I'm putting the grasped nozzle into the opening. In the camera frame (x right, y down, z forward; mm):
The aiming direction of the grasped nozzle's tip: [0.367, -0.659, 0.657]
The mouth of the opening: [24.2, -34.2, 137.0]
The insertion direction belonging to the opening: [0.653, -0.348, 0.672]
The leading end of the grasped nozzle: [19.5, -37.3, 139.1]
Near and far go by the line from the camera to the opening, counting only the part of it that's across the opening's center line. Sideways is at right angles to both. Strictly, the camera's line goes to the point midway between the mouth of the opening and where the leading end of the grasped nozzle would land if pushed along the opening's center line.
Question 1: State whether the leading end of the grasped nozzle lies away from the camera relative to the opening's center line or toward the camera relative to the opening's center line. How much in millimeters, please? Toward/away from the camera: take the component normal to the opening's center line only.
Away, 5 mm
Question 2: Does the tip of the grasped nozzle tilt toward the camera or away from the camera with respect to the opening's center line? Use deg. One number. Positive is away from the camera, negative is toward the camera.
10.3
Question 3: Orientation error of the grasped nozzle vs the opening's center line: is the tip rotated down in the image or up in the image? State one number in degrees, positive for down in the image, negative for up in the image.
-22.2
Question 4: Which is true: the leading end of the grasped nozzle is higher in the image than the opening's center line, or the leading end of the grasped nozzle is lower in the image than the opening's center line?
Higher
